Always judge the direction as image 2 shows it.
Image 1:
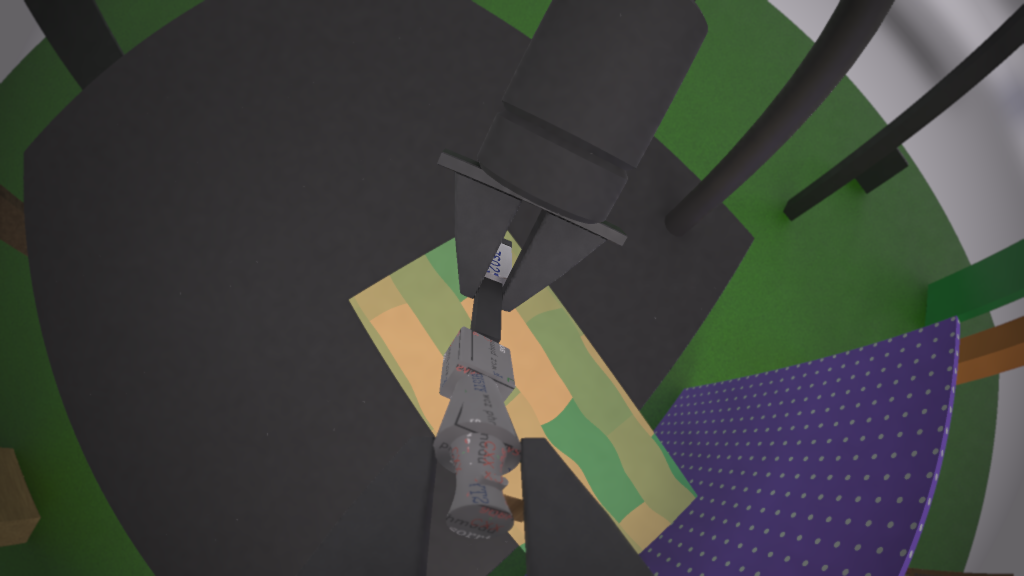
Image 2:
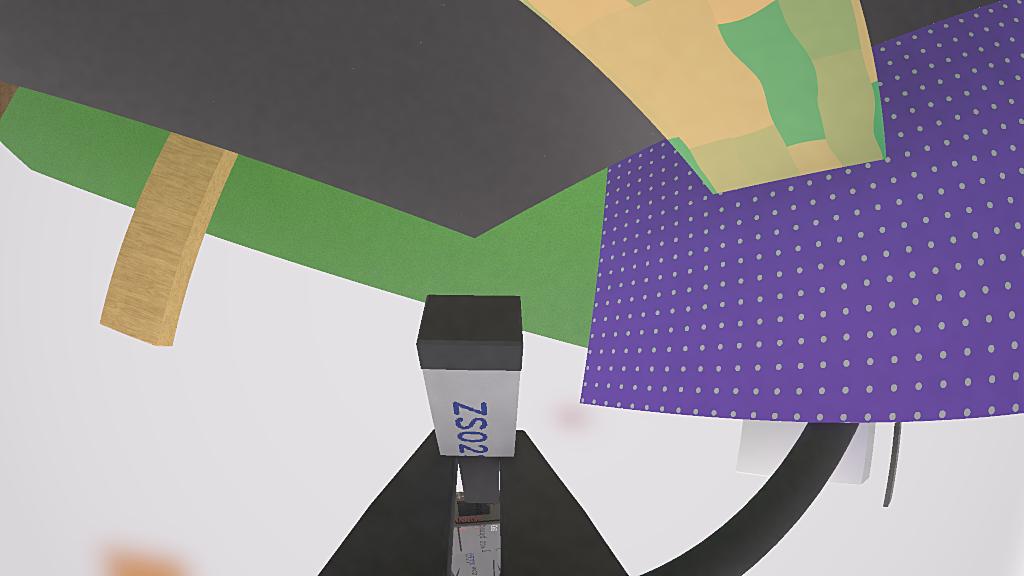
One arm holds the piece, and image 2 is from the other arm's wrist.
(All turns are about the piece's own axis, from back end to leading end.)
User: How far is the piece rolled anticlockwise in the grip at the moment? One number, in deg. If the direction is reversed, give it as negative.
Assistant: 31.1
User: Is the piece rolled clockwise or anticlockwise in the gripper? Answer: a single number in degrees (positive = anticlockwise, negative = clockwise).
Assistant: 31.1
